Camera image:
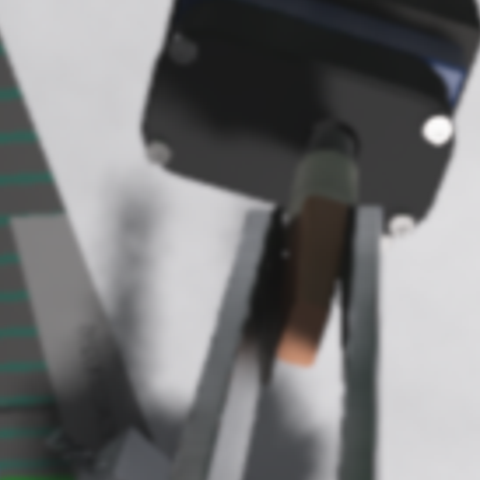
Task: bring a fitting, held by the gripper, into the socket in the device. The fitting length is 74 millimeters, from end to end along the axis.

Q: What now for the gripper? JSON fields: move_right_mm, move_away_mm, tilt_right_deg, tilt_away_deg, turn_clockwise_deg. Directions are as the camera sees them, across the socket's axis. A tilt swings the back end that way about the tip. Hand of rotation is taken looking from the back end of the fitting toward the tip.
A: {"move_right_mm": 0.0, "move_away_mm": 0.1, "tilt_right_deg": 0, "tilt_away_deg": 0, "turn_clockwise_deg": 0}
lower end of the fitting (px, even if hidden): (331, 149)
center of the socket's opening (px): (331, 145)
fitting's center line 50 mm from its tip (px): (315, 260)
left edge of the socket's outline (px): (305, 141)
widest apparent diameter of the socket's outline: 53 px
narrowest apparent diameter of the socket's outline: 50 px
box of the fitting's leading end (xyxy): [308, 128, 353, 170]
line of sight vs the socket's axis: 22°
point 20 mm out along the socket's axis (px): (325, 183)
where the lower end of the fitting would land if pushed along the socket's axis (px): (331, 145)
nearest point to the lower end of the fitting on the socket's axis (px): (331, 149)
